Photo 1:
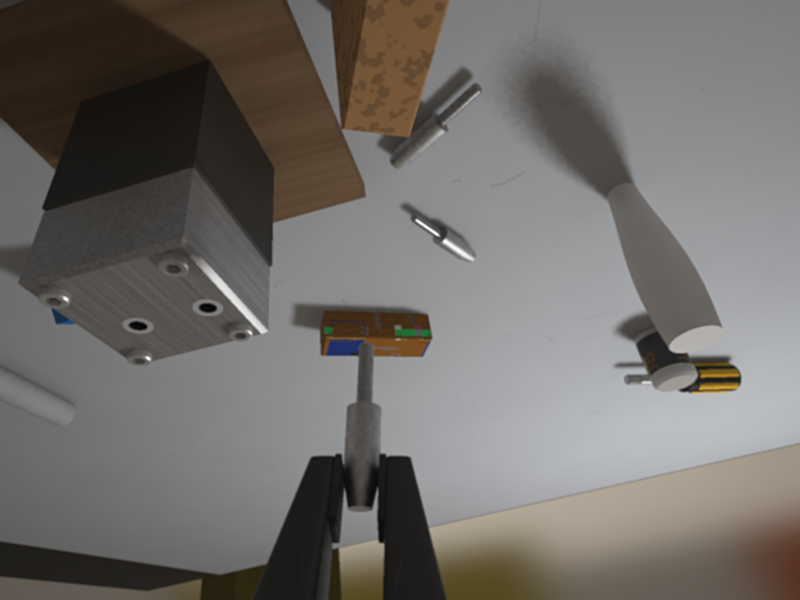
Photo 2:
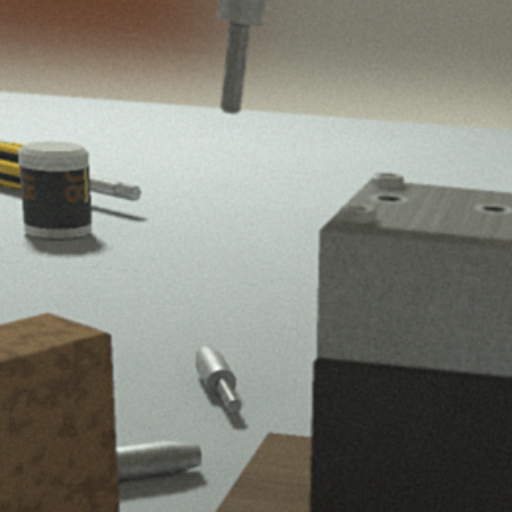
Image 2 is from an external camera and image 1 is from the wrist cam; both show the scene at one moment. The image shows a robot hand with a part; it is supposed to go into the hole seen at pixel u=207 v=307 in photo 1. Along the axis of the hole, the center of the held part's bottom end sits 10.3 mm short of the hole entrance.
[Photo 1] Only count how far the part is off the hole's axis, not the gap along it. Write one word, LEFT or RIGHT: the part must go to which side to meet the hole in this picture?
LEFT

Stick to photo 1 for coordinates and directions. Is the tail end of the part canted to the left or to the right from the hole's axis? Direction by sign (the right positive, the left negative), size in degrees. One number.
-7

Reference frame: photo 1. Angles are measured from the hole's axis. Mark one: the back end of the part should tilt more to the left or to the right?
right
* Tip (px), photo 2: (230, 112)
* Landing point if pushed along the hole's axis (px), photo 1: (363, 312)
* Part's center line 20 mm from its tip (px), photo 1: (363, 416)
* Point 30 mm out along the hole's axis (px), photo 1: (196, 417)

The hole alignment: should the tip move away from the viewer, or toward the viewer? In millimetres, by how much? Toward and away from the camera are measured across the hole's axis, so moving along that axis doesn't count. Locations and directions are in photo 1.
Toward, 3 mm
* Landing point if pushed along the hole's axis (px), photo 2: (230, 163)
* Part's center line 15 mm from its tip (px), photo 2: (238, 37)
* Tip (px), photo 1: (366, 344)
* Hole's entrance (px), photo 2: (389, 198)
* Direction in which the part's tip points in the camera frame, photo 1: [0.00, -0.83, 0.56]

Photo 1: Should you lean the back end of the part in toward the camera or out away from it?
toward
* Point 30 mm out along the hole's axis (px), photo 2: (396, 34)
